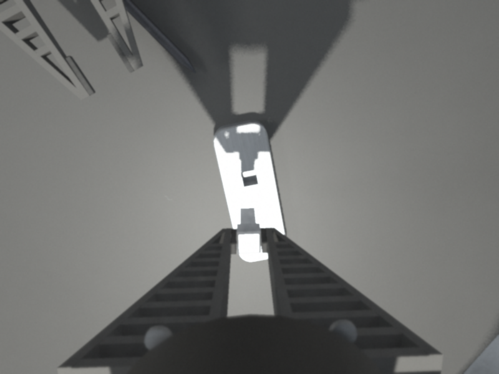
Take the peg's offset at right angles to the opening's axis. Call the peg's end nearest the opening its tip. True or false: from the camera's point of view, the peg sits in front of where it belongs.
False
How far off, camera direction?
9.9 mm too far from the camera.
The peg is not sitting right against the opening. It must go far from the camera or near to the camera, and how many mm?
Near to the camera, by 9.9 mm.
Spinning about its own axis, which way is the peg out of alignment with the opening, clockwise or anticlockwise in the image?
It's out clockwise.
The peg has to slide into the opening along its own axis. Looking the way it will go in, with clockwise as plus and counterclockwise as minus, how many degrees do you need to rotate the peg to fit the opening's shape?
-10°
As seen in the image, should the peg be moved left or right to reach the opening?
Right
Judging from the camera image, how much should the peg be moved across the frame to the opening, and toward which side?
2.5 mm toward the right
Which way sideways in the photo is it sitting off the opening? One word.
left
